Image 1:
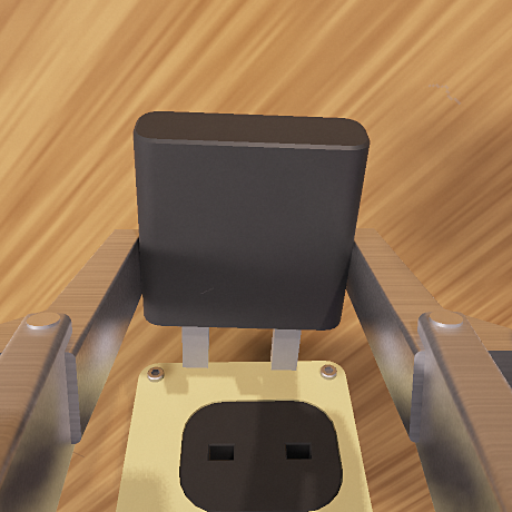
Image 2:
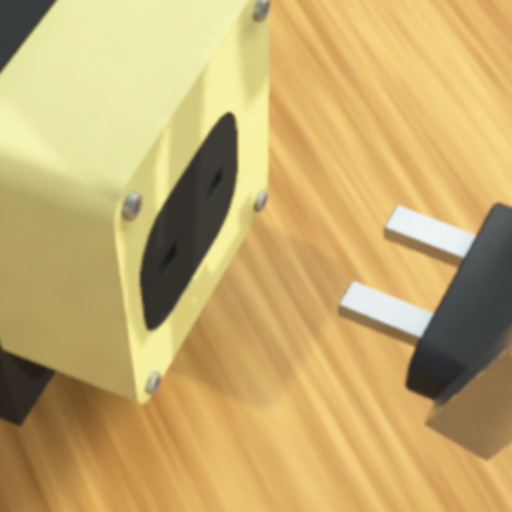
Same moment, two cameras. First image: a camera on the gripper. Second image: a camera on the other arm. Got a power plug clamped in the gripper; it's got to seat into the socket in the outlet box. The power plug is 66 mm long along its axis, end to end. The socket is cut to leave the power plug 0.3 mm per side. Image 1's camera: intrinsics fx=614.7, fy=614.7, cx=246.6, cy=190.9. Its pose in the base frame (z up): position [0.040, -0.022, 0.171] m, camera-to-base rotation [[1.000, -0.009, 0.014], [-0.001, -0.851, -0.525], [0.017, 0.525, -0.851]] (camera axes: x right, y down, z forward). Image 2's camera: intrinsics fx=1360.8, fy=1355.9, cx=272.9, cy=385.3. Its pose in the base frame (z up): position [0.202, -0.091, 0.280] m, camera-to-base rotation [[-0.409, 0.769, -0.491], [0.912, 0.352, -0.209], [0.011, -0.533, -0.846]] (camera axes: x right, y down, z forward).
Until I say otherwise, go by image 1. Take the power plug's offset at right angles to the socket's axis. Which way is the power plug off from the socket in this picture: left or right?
left
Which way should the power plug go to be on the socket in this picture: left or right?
right
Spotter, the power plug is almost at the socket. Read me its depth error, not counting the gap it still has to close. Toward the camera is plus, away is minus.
+1 mm
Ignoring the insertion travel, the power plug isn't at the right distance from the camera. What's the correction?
Move it farther from the camera.
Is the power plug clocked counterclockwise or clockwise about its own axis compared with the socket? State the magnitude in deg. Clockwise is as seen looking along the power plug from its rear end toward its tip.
1° clockwise
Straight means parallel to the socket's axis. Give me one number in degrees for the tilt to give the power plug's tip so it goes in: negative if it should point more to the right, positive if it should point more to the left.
-2°
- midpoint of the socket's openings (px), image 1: (260, 451)
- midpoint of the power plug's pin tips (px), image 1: (239, 364)
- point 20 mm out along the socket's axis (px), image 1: (261, 404)
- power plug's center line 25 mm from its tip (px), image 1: (243, 287)
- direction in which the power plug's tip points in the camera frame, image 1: [-0.04, 0.85, 0.52]
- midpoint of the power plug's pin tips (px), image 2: (366, 258)
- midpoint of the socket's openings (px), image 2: (192, 222)
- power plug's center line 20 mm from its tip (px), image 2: (458, 295)
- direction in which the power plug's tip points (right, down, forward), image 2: [-0.89, -0.39, 0.23]
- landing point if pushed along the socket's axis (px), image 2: (203, 200)
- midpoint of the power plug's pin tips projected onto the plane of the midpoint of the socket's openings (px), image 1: (240, 454)
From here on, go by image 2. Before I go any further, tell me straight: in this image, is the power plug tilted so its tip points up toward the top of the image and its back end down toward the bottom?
Yes
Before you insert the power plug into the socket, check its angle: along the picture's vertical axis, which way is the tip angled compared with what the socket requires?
Up
